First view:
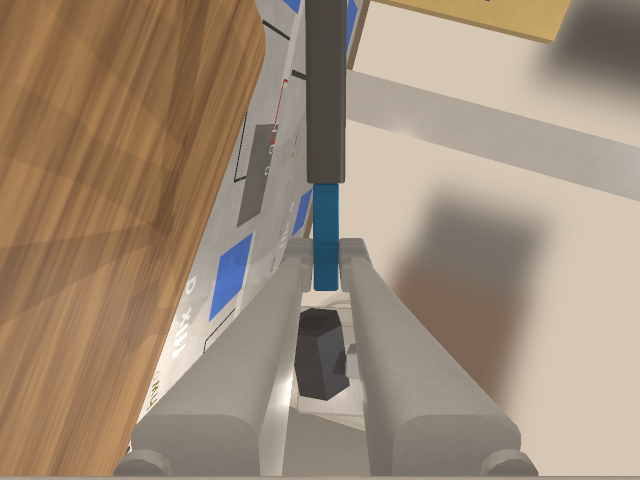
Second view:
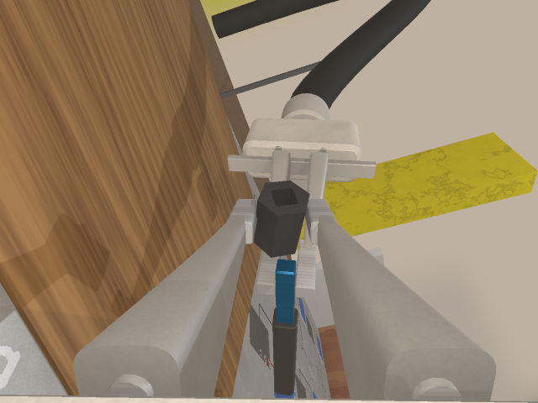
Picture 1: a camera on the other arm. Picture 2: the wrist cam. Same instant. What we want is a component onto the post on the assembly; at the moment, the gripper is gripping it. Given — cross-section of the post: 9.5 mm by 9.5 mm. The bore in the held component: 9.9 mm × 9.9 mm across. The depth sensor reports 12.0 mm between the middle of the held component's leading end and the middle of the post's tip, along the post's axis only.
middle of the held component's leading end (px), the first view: (313, 321)
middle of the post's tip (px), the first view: (326, 287)
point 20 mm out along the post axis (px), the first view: (326, 335)
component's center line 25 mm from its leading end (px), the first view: (322, 375)
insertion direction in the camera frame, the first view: [0.00, -0.98, -0.20]
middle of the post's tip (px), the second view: (286, 265)
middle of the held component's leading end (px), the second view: (277, 239)
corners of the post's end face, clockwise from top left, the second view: (278, 258), (294, 260), (293, 272), (276, 270)
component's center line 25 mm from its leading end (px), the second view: (283, 202)
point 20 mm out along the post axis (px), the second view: (286, 234)
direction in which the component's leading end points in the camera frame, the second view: [-0.10, 0.72, 0.69]
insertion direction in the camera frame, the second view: [0.01, 0.81, 0.58]
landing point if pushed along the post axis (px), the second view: (277, 257)
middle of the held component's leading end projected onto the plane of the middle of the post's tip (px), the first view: (313, 292)
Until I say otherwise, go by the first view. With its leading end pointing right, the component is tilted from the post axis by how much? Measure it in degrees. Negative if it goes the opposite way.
-8
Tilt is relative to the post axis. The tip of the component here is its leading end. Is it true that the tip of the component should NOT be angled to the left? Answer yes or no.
yes
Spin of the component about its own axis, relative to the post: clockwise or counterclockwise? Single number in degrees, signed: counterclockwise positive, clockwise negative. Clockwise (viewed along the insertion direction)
23
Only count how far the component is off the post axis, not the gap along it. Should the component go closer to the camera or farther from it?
Farther
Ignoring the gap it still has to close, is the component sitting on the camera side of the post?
Yes
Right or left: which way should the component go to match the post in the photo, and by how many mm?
Right, 5 mm
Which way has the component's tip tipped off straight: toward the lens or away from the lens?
Toward the lens, by 7°.
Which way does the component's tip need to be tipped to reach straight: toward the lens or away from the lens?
Away from the lens, by 7°.
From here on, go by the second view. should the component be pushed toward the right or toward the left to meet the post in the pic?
toward the right
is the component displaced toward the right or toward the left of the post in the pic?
toward the left
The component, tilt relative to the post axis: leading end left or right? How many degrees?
left, 7°
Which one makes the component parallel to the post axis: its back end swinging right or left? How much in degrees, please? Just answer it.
left, 7°
